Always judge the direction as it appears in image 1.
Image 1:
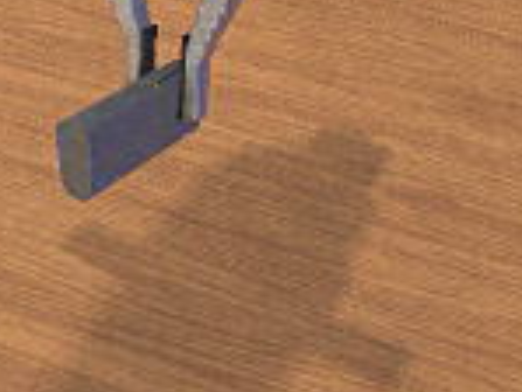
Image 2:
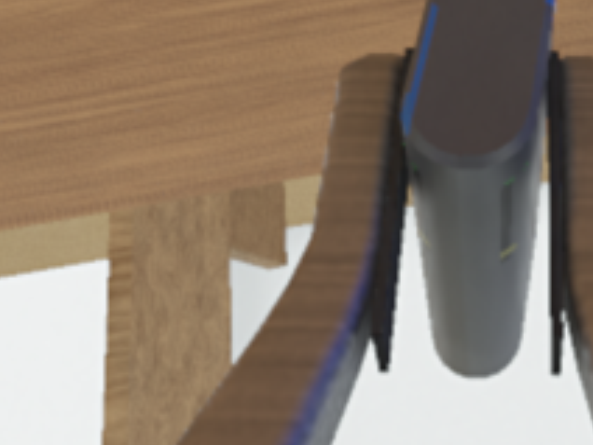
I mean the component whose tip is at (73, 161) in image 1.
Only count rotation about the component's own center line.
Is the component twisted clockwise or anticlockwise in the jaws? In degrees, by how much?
Anticlockwise, 8°
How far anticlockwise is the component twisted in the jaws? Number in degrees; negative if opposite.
8
